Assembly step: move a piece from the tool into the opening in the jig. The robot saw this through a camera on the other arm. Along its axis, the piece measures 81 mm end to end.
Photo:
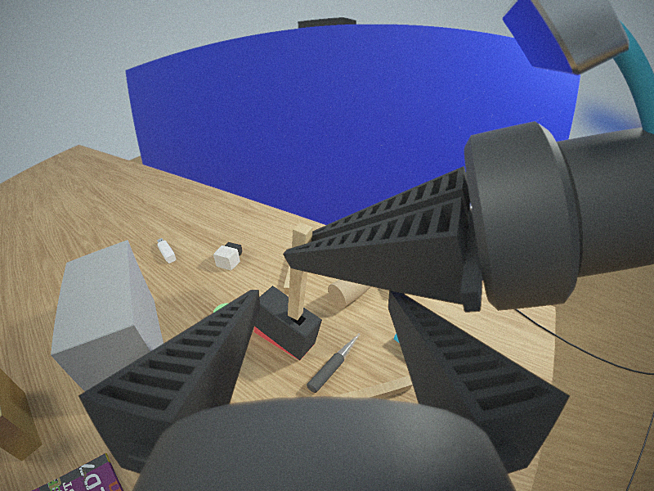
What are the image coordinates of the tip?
[295, 314]

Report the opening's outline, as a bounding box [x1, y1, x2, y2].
[290, 312, 306, 325]

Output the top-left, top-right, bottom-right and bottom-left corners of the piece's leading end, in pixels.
[293, 307], [302, 312], [297, 320], [287, 315]

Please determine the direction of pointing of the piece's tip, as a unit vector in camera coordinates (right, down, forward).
[-0.12, 0.77, 0.63]

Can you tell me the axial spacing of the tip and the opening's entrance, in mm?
2.7

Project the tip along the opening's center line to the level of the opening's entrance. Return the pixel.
[295, 315]

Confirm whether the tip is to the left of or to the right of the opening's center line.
Left

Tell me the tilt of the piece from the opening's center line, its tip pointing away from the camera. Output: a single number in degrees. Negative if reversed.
-2

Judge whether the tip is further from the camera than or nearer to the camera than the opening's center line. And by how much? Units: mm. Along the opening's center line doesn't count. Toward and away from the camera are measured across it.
2.2 mm further

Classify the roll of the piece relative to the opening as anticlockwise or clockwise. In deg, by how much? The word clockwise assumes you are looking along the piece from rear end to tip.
9 degrees anticlockwise

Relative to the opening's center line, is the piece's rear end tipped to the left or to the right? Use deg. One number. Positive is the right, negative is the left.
-3

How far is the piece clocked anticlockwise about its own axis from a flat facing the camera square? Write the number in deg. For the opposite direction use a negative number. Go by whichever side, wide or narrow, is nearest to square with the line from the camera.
-25
